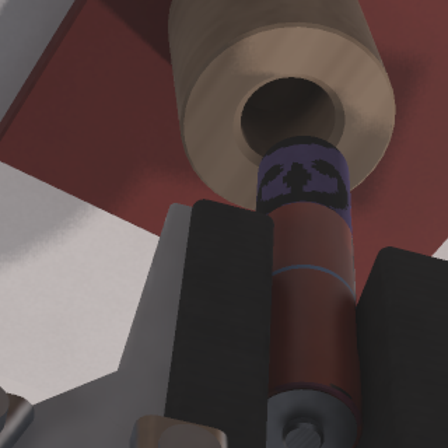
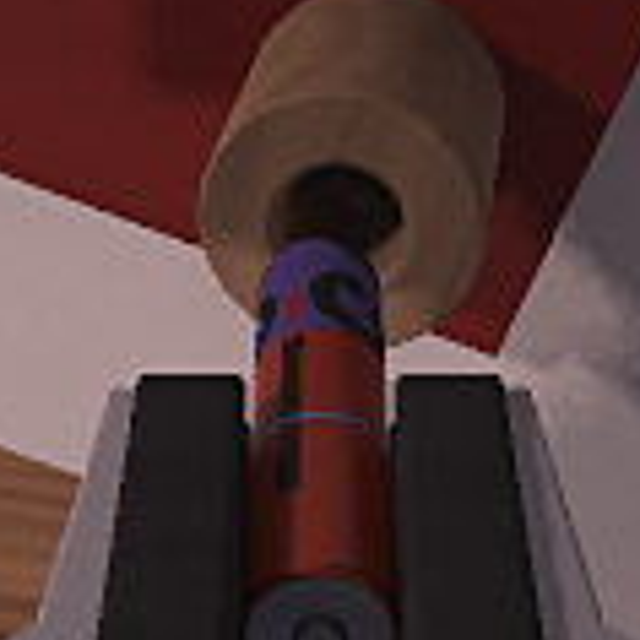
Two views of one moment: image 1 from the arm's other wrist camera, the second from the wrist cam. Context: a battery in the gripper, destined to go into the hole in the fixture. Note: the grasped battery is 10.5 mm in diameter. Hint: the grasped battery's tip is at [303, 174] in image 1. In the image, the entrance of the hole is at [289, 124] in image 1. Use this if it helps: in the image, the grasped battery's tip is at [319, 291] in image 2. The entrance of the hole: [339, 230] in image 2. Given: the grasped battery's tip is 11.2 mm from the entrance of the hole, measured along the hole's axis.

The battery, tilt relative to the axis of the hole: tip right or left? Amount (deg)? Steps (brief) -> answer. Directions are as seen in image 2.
Tip at [319, 291]
30 mm back along its center line: [319, 503]
If it were straight, that would be at [258, 500]
The difference has a component of 59.7 px right
At about 14.01 px/mm, that's 59.7 / 14.01 = 4.3 mm
Its rear end leans asin(4.3 / 30) = 8° that way, so its tip points left
Answer: Left, 8°
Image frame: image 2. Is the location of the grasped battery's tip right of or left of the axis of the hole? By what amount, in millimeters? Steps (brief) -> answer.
Tip at [319, 291], hole at [339, 230]
Gap along the axis ≈ 11.2 mm
Pushed straight in, it lands at [338, 230]
Its miss has a component of 1.7 px left
Scale that way ≈ 11.03 px/mm
Offset = 1.7 / 11.03 = 0.2 mm
Answer: Left, 0.2 mm
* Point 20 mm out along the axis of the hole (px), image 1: [313, 217]
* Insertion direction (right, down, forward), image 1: [-0.14, -0.64, 0.75]
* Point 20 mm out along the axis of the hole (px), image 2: [306, 345]
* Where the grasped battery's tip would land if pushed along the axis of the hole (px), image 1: [290, 124]
